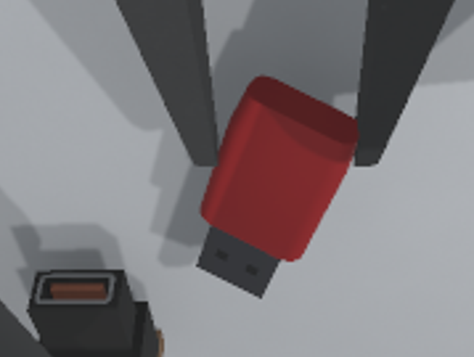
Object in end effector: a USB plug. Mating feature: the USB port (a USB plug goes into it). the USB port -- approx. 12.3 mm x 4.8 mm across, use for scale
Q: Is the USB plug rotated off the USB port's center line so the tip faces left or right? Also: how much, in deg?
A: Left, 17.2 degrees
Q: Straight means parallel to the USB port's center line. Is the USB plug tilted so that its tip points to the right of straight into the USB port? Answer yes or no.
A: no
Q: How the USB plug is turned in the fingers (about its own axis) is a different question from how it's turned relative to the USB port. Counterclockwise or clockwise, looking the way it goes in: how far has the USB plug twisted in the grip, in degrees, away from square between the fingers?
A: clockwise, 20.7 degrees
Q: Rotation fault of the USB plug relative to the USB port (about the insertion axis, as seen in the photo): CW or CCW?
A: CW
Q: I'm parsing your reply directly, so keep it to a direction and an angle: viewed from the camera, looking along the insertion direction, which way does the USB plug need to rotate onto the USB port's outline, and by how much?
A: counterclockwise 20.7°
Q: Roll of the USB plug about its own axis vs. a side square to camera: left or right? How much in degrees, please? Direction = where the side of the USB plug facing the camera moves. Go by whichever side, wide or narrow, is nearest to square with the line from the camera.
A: Left, 5.0 degrees
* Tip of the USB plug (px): (233, 274)
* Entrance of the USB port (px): (74, 288)
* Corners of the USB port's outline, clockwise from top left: (44, 278), (110, 277), (107, 299), (39, 300)
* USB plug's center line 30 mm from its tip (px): (288, 144)
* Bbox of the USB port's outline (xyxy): [39, 277, 110, 300]
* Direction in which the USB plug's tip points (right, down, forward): [-0.31, 0.55, 0.78]
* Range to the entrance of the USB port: 12.7 cm
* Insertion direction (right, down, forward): [-0.01, 0.56, 0.83]
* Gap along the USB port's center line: 3 mm
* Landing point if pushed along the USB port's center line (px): (234, 284)
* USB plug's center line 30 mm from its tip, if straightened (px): (219, 138)
